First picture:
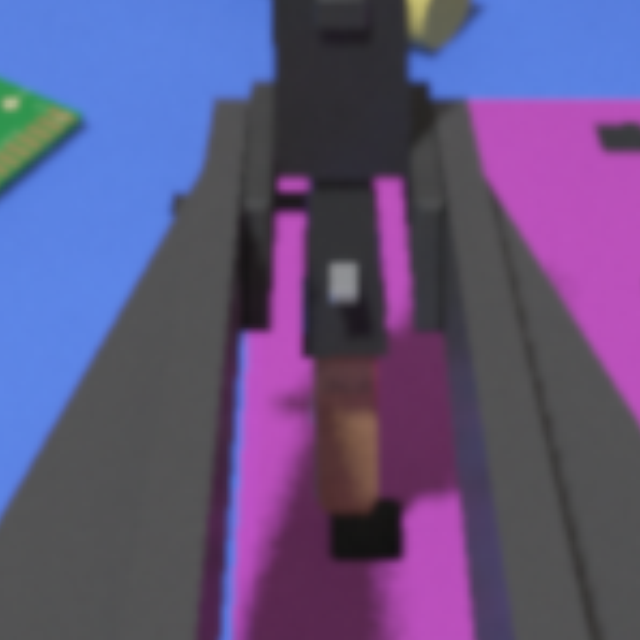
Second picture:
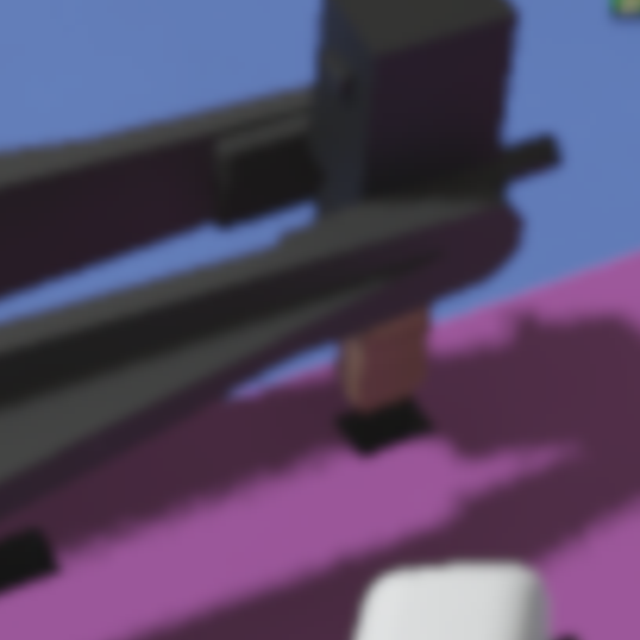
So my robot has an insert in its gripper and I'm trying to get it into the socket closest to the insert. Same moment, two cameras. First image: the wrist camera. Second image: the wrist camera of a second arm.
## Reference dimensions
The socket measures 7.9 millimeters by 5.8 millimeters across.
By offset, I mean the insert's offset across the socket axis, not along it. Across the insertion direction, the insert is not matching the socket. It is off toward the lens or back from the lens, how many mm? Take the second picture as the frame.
Back from the lens, 1.2 mm.
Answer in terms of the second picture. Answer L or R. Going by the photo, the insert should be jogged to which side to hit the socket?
R
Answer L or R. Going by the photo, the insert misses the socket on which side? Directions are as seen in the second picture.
L
